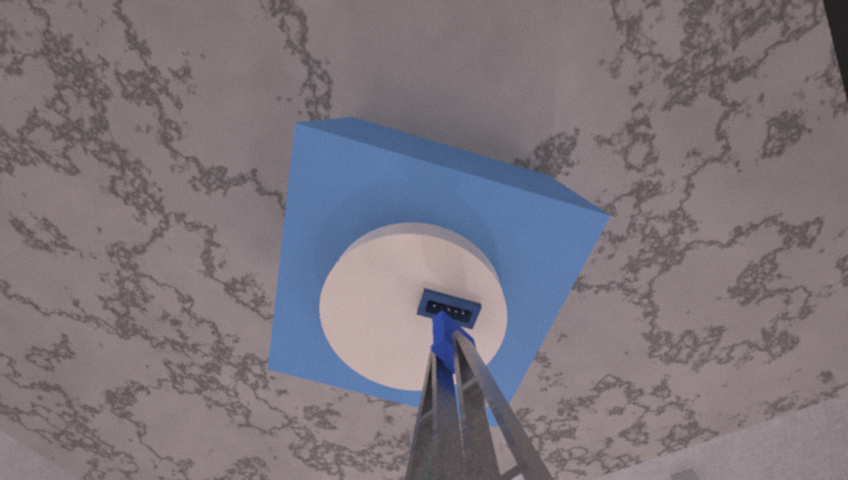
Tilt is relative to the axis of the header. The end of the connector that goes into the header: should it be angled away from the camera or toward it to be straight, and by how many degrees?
Toward the camera, 4°
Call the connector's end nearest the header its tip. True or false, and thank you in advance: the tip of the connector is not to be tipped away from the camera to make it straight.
True
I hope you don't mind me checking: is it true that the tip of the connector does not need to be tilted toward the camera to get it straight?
No
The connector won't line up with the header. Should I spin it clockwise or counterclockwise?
Spin it 30° counterclockwise.
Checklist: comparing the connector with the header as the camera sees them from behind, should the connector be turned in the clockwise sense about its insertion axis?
No
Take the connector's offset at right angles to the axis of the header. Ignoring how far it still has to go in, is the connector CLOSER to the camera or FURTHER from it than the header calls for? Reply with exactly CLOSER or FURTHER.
FURTHER
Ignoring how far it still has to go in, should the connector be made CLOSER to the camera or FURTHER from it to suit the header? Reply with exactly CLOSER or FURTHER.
CLOSER
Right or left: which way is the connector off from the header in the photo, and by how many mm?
Right, 1.5 mm
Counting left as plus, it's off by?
-1.5 mm
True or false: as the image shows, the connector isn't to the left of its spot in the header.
True
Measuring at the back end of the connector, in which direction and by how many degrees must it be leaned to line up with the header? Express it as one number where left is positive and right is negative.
+3°
